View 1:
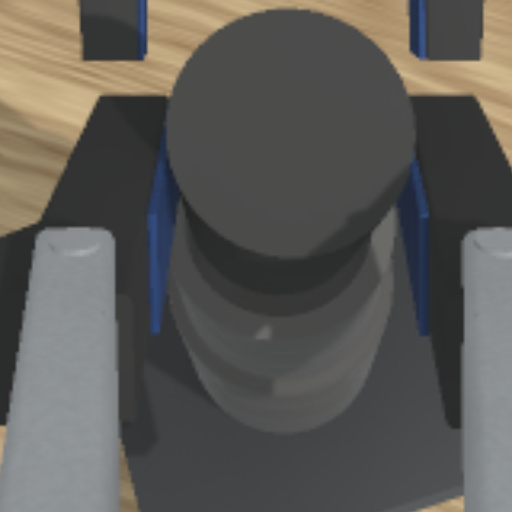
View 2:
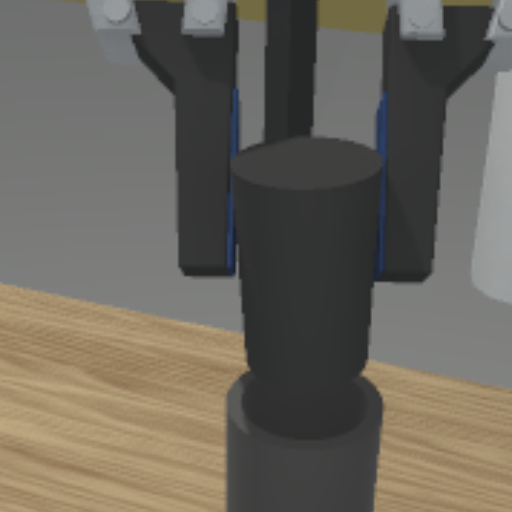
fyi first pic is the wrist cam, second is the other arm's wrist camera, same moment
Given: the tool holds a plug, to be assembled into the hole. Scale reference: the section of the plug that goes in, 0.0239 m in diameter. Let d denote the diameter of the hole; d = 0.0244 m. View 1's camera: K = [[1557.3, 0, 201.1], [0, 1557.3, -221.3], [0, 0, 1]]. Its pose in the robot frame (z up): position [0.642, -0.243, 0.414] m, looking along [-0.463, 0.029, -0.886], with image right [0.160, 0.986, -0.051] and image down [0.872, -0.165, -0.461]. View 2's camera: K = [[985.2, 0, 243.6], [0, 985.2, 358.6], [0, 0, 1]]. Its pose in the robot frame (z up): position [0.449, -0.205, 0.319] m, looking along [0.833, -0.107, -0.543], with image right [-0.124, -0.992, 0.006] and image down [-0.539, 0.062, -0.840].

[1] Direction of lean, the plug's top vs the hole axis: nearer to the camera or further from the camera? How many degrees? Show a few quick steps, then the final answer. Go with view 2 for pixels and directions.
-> Leading end at (306, 356)
30 mm back along its center line: (306, 205)
If it were straight, that would be at (313, 207)
The difference has a component of 2.2 px further from the camera
At about 2.43 px/mm, that's 2.2 / 2.43 = 0.9 mm
Its top leans asin(0.9 / 30) = 2° that way, so its leading end points nearer to the camera
Answer: Further, 2°
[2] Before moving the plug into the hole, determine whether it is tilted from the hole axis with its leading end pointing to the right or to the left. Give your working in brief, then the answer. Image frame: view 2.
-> Leading end at (306, 356)
30 mm back along its center line: (306, 205)
If it were straight, that would be at (313, 207)
The difference has a component of 7.8 px to the left
At about 5.92 px/mm, that's 7.8 / 5.92 = 1.3 mm
Its top leans asin(1.3 / 30) = 2° that way, so its leading end points to the right
Answer: Right
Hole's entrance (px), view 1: (277, 217)
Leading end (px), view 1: (277, 199)
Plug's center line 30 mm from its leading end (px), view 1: (287, 145)
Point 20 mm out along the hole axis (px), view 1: (276, 181)
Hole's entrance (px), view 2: (304, 401)
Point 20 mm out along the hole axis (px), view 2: (308, 310)
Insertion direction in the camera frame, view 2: [-0.01, 0.84, 0.54]
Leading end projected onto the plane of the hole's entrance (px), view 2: (304, 401)
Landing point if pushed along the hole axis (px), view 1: (277, 217)
